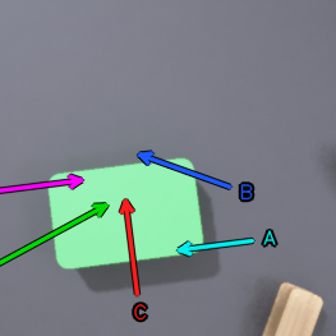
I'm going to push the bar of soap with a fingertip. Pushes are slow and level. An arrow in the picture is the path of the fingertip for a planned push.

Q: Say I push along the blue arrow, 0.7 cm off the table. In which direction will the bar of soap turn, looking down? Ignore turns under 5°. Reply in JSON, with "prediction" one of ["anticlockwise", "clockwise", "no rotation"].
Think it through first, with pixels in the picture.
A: The push goes from [229, 186] to [140, 154].
In the picture, it goes mostly left.
The center of mass is at [126, 212].
The push's line passes above the center of mass.
Pushing left, above the center of mass, turns it counterclockwise.
Answer: {"prediction": "anticlockwise"}
